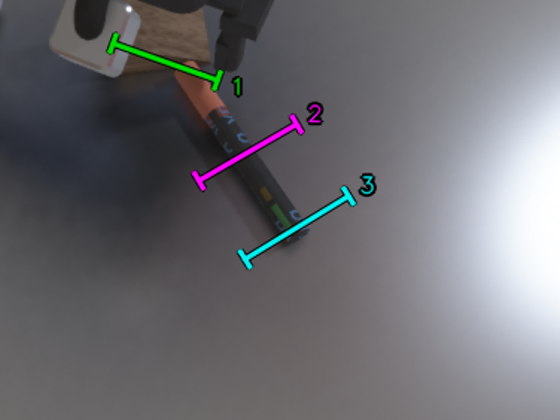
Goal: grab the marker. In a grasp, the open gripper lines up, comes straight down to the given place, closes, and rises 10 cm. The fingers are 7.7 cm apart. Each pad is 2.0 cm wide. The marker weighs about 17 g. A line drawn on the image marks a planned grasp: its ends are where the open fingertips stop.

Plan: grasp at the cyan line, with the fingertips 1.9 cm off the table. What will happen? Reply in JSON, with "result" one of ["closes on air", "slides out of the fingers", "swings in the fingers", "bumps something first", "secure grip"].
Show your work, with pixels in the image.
Open fingertips: [245, 259] and [348, 196]
Way in: clear.
Between the pads: nothing. They close 0.3 cm short of it.
Answer: {"result": "closes on air"}
